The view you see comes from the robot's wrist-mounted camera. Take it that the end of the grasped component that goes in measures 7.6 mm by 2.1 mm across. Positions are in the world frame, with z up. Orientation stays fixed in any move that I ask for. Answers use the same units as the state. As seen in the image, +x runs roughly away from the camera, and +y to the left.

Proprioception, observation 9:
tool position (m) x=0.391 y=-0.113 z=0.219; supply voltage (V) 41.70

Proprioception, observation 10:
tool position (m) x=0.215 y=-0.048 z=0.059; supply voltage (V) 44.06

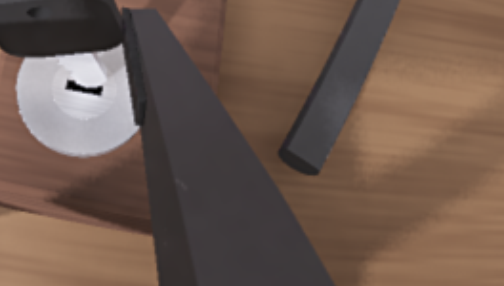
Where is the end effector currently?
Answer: x=0.215 y=-0.048 z=0.059
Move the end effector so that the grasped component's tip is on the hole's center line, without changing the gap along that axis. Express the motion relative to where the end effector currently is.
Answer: x=-0.001 y=0.002 z=0.000
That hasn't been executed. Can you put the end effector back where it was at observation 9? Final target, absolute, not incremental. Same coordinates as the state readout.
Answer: x=0.391 y=-0.113 z=0.219
